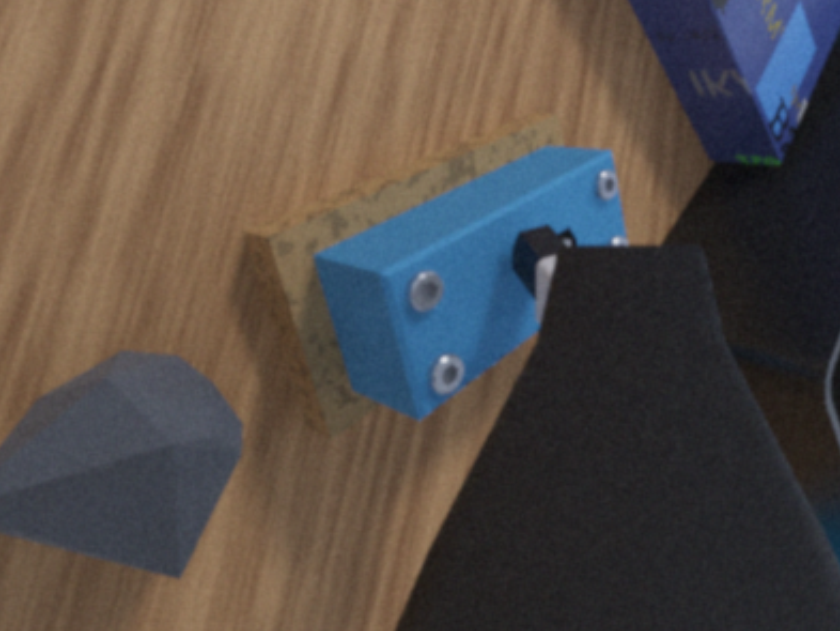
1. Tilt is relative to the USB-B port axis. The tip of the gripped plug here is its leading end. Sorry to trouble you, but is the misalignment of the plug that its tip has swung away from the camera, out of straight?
Yes

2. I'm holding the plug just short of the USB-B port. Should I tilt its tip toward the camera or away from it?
Toward the camera.

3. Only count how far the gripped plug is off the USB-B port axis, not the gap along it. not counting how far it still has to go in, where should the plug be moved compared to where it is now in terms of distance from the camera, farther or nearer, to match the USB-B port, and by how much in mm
farther, 11.8 mm

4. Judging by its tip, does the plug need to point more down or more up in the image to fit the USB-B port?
down
